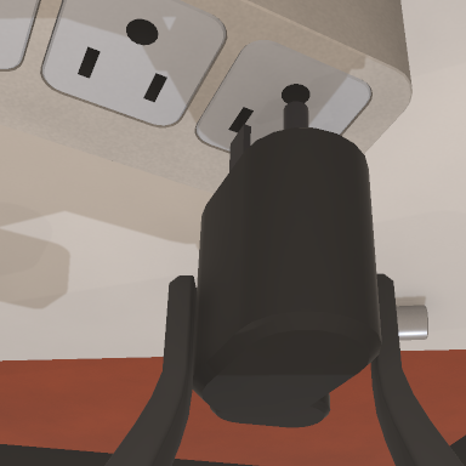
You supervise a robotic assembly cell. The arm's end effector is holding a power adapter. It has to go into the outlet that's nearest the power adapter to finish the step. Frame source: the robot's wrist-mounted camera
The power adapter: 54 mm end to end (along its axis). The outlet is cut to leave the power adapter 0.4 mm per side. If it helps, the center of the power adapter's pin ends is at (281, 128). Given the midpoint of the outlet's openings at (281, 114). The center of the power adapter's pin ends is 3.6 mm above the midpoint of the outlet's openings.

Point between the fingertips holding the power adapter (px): (281, 283)
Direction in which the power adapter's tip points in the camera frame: [0.00, -0.88, 0.48]
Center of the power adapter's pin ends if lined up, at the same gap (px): (281, 128)
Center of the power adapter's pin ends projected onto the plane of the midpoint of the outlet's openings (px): (281, 114)
